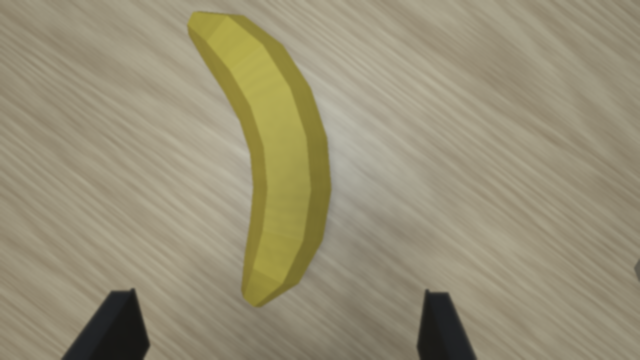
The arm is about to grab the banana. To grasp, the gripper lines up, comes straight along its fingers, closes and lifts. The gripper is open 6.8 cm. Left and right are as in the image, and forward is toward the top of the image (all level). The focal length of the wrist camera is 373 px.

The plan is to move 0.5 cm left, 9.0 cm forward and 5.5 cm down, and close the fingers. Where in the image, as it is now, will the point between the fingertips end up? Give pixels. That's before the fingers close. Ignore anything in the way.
(283, 35)

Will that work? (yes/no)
no
